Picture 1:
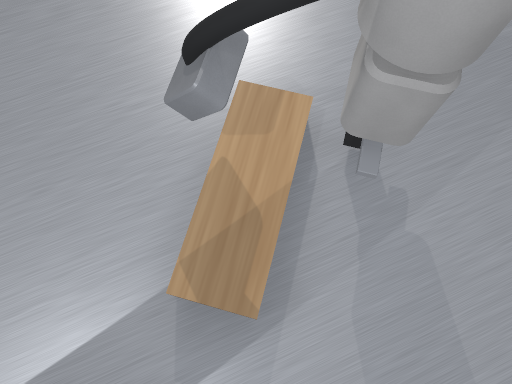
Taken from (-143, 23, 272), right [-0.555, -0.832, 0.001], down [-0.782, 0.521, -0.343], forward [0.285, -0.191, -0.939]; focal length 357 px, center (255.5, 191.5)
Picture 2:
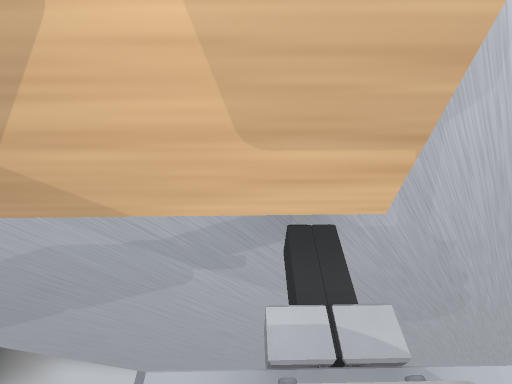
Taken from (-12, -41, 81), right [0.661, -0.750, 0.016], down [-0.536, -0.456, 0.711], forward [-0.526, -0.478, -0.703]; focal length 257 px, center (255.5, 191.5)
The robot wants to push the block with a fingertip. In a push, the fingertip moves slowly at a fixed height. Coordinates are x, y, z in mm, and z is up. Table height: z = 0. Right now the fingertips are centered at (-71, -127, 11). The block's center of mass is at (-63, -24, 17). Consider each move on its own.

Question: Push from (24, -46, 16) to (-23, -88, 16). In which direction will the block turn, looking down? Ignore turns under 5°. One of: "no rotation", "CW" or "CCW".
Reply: CW

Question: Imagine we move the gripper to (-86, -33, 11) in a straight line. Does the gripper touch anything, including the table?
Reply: Yes.

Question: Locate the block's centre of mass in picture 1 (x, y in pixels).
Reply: (247, 193)
